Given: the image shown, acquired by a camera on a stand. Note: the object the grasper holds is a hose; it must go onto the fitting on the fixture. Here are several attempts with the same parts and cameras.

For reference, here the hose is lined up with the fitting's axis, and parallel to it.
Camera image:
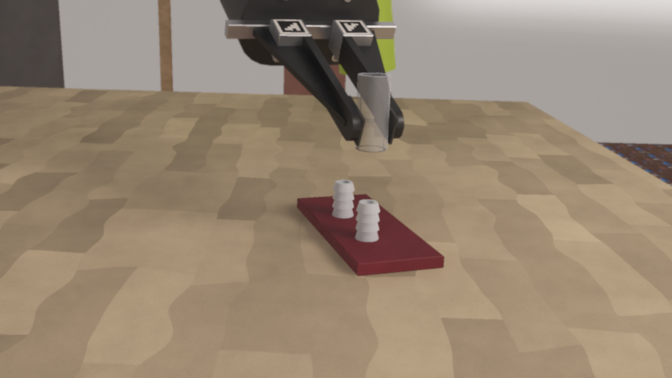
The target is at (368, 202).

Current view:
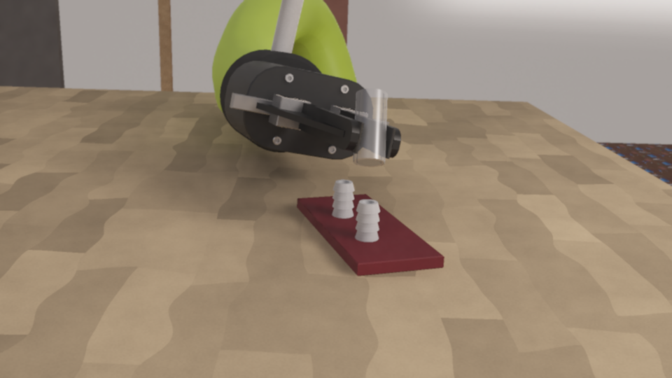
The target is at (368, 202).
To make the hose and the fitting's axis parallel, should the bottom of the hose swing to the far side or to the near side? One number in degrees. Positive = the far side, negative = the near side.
+29

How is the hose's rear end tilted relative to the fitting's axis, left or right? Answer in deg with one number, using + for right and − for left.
0

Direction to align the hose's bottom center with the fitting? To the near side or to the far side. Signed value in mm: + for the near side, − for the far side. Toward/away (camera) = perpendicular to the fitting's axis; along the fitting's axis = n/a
+2

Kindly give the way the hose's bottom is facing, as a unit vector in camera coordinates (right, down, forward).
[-0.05, 0.97, -0.23]

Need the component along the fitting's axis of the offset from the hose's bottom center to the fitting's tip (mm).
18

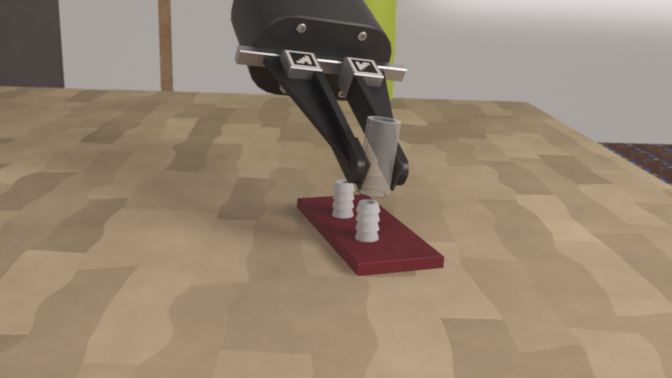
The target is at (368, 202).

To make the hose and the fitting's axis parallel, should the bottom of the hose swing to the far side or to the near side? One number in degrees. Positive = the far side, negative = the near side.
+2

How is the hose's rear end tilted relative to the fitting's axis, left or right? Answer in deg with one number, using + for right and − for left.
+6

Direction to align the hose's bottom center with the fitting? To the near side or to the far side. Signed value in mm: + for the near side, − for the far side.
-9

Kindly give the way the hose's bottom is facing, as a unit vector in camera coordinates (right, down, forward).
[-0.14, 0.96, 0.25]

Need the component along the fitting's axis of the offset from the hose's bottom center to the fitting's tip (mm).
7

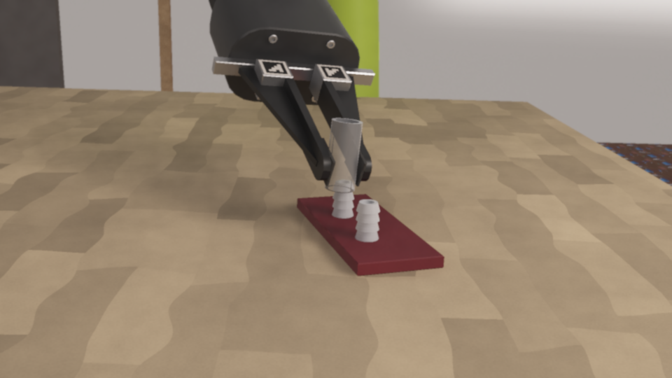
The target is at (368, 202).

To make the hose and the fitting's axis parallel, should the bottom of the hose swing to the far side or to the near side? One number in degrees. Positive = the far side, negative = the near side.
+2

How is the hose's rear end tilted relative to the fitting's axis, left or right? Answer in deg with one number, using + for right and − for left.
+4

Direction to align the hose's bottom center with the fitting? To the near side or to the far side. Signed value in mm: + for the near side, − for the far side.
+16

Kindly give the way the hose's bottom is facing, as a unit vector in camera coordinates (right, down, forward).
[-0.11, 0.96, 0.24]

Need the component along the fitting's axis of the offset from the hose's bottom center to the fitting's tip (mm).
1

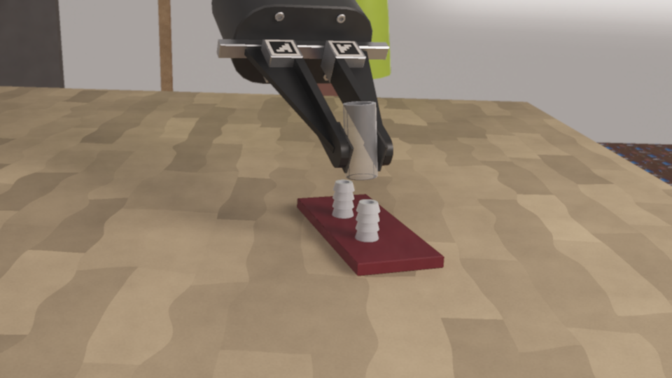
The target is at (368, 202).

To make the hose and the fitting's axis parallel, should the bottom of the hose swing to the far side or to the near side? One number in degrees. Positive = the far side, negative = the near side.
+2

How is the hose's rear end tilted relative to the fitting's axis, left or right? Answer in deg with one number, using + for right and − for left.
-4

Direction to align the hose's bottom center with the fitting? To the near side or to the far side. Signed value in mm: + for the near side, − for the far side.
-2

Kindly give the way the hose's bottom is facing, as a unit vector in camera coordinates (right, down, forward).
[0.04, 0.97, 0.23]

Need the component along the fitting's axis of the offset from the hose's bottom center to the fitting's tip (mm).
13

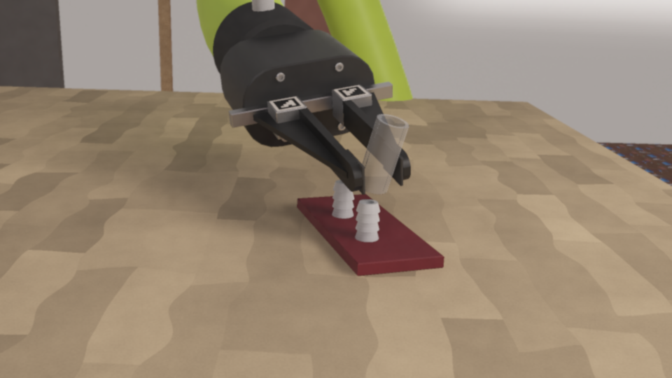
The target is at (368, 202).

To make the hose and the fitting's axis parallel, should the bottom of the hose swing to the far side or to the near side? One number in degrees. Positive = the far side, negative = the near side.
-9

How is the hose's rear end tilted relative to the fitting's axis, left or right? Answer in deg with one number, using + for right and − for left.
+14

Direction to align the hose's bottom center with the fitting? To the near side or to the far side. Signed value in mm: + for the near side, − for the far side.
+1

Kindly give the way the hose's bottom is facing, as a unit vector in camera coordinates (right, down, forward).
[-0.26, 0.87, 0.43]

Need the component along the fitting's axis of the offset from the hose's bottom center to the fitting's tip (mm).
7

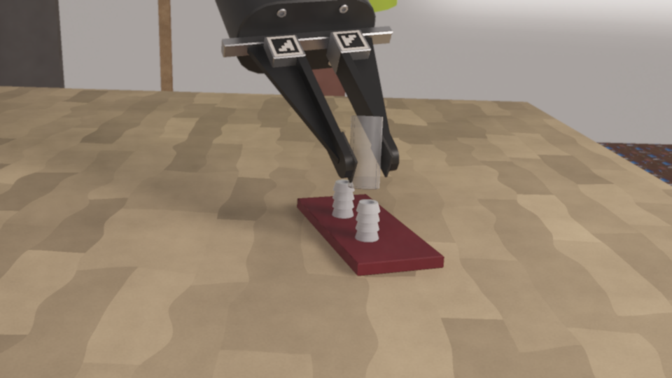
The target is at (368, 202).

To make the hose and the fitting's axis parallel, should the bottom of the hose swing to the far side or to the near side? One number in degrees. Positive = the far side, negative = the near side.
+11

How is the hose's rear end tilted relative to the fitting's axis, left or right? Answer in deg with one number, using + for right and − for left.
0

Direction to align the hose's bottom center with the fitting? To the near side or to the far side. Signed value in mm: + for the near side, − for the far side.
+6

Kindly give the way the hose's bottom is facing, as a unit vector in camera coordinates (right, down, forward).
[-0.04, 0.99, 0.09]

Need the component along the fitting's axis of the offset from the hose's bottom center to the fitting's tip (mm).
5

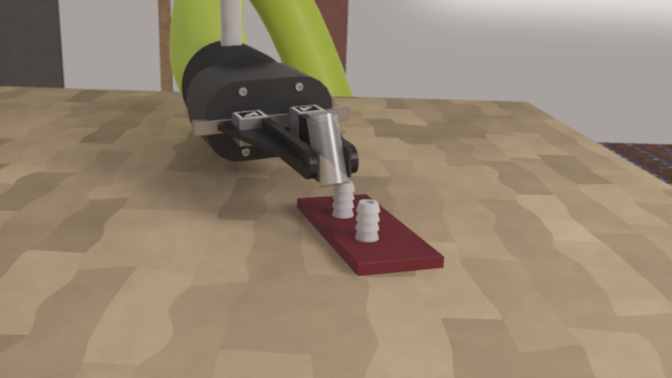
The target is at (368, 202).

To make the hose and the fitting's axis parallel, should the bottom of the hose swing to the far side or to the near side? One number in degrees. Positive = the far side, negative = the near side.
+19

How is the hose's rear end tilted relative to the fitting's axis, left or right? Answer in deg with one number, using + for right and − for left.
-11

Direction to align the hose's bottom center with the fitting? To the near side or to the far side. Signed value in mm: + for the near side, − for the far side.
+13

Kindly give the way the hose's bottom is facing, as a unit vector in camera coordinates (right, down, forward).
[0.16, 0.99, -0.05]

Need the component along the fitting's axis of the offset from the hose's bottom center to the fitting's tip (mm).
4
